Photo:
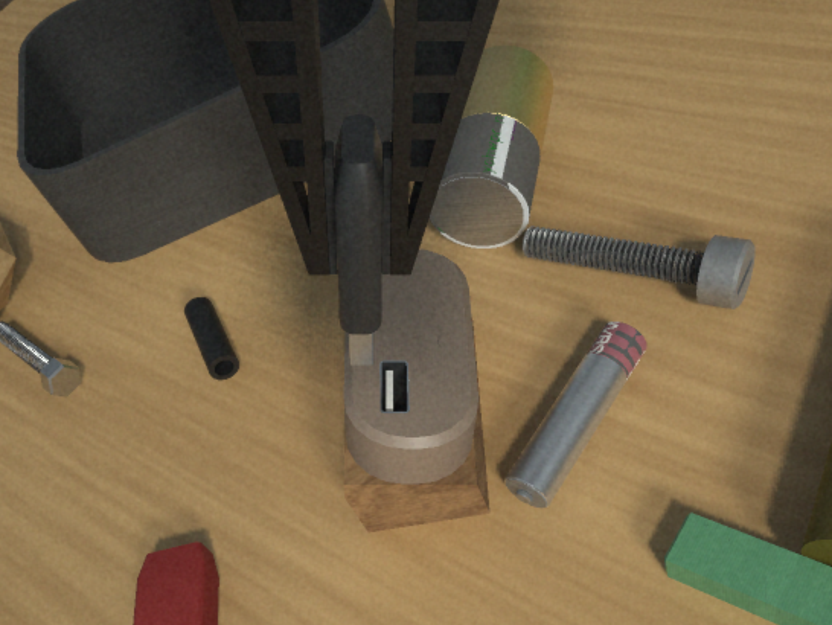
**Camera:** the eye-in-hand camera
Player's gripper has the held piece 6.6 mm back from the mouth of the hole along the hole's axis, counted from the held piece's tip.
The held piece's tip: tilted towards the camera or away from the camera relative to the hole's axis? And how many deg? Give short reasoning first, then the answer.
If it were straight, the held piece would be seen about 41° from end-on
It's seen about 41° from end-on
Its back end leans 41 - 41 = 0°
Final answer: 0°
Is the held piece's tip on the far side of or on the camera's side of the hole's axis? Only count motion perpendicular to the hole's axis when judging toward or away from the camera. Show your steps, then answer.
Tip at [361, 342], hole at [394, 386]
Gap along the axis ≈ 6.6 mm
Pushed straight in, it lands at [361, 363]
Its miss has a component of 22.8 px away from the camera
Scale that way ≈ 3.92 px/mm
Offset = 22.8 / 3.92 = 5.8 mm
Final answer: Far side
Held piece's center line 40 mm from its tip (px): [358, 176]
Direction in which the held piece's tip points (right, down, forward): [0.00, 0.59, 0.81]
